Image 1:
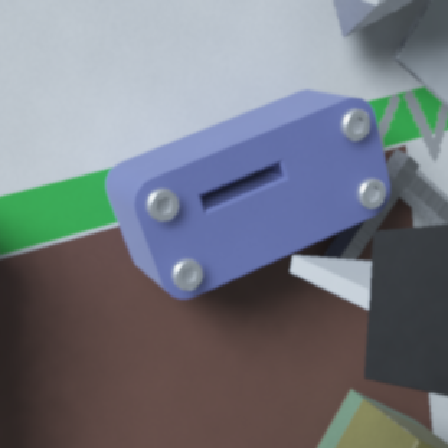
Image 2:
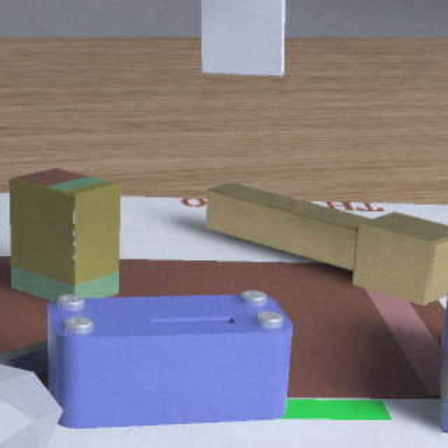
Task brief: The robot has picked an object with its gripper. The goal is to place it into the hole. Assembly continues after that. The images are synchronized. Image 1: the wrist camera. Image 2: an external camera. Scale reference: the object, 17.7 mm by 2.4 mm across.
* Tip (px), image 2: [242, 73]
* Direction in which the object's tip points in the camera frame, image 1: [-0.47, -0.34, 0.82]
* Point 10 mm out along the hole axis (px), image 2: [194, 280]
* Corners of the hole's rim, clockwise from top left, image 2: [153, 319], [229, 317], [232, 322], [155, 324]
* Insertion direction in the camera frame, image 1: [-0.42, -0.36, 0.84]
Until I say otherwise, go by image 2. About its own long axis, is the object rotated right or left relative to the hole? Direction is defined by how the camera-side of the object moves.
Left
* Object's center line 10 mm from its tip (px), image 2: [242, 26]
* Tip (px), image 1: [342, 267]
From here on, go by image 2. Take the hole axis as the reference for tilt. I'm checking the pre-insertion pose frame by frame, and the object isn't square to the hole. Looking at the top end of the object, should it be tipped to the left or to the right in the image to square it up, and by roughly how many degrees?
To the right, about 3°
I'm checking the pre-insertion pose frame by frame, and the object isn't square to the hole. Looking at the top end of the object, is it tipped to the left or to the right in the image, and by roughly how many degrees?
To the left, about 3°
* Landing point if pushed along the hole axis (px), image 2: [228, 321]
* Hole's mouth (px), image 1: [244, 186]
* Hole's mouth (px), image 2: [193, 320]
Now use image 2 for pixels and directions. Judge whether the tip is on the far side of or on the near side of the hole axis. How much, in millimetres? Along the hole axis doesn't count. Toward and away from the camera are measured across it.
1.1 mm to the far side
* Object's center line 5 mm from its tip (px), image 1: [360, 275]
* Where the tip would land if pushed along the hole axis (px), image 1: [207, 198]
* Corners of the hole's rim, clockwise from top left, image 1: [202, 196], [281, 163], [285, 177], [206, 210]
